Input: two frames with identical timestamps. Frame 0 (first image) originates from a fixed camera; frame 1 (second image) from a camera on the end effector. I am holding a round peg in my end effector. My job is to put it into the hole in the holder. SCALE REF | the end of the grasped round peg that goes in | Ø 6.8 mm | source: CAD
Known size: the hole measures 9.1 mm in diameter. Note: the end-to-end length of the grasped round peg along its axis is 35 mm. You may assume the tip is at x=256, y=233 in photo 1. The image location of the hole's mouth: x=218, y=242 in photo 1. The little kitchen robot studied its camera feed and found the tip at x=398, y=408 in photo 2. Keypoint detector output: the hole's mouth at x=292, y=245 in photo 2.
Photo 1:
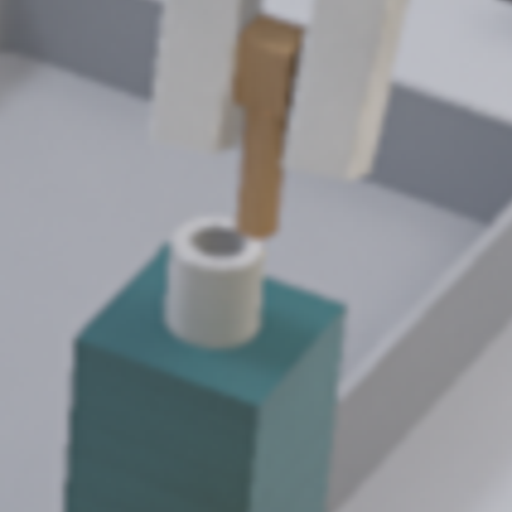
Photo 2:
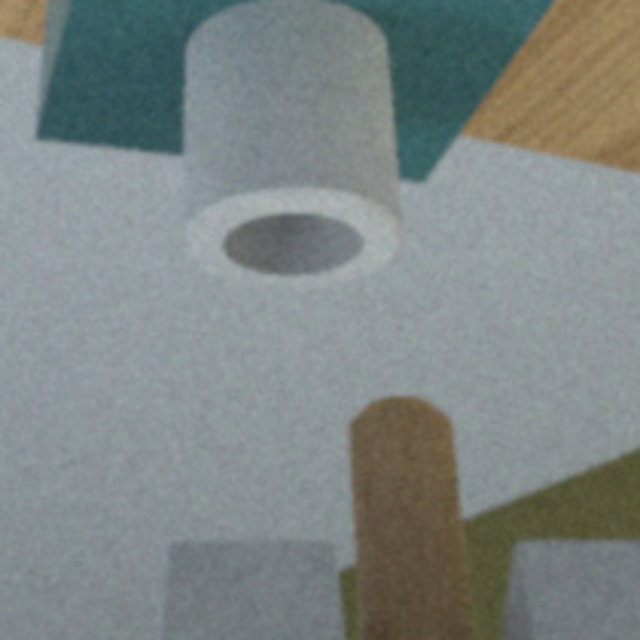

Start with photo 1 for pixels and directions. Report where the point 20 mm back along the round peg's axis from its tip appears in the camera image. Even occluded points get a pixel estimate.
x=266, y=120
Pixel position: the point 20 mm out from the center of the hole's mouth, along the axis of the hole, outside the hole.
x=228, y=131
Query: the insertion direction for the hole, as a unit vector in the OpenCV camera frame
[-0.02, 0.89, 0.46]
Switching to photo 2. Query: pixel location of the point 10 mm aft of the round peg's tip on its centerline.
x=411, y=569
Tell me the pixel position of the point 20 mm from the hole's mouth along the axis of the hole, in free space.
x=304, y=572
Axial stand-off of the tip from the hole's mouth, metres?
0.0080 m
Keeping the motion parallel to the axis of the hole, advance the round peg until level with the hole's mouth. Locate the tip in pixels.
x=389, y=293
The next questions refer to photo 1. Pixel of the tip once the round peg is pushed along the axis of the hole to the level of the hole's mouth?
x=252, y=277
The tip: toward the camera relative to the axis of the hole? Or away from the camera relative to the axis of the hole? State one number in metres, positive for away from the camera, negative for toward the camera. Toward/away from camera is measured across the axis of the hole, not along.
-0.0086
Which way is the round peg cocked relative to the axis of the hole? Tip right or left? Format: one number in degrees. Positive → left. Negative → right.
0
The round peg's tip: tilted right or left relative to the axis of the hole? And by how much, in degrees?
0 degrees
